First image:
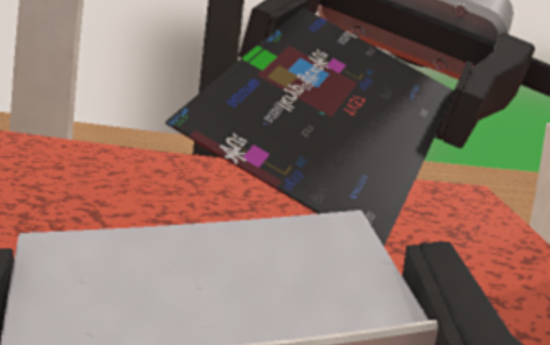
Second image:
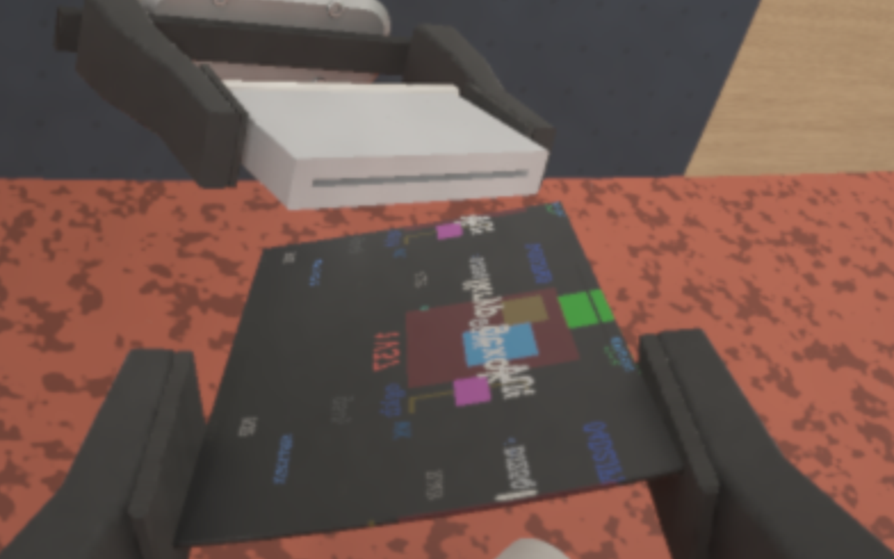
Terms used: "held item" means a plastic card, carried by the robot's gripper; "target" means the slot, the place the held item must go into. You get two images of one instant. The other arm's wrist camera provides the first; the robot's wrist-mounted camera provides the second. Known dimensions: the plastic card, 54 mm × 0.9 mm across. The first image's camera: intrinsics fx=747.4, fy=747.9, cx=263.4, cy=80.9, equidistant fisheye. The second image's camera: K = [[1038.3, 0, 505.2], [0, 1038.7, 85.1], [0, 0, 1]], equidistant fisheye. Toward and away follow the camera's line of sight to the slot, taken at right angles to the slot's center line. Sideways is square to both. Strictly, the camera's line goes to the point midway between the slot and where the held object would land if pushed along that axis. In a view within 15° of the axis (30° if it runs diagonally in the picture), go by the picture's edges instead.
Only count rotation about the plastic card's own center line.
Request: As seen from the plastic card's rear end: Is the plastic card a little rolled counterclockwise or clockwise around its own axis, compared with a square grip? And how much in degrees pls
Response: Counterclockwise, 8°
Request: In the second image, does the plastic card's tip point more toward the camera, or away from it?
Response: Away
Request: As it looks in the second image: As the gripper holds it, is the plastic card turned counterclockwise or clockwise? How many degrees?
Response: Counterclockwise, 8°
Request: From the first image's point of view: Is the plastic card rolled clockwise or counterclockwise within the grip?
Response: Clockwise
